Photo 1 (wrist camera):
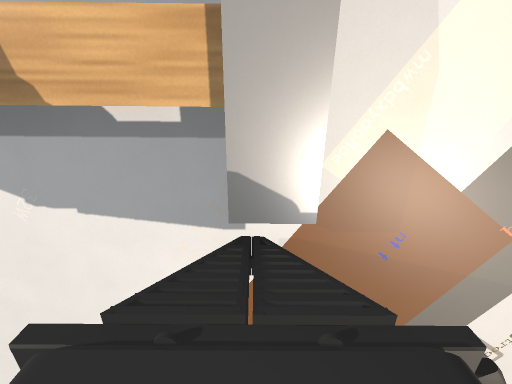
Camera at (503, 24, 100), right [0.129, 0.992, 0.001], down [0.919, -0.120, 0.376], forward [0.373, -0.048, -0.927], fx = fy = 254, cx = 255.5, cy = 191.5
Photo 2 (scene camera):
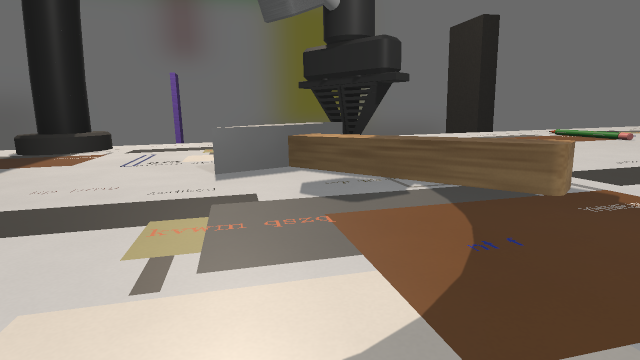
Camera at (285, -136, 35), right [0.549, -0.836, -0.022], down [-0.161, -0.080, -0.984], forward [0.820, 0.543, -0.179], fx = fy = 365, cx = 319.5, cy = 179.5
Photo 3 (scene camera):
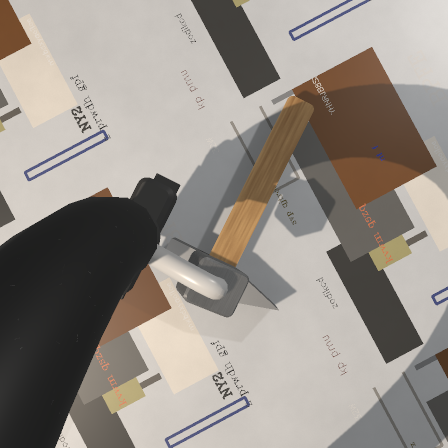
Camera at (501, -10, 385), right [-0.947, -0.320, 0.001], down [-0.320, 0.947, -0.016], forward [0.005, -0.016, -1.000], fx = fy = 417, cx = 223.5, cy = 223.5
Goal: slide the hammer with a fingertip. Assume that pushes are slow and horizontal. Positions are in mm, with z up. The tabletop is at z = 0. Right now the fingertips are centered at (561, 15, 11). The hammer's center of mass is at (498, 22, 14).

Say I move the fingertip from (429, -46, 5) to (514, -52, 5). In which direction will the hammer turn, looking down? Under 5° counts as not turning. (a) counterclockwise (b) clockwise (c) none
a
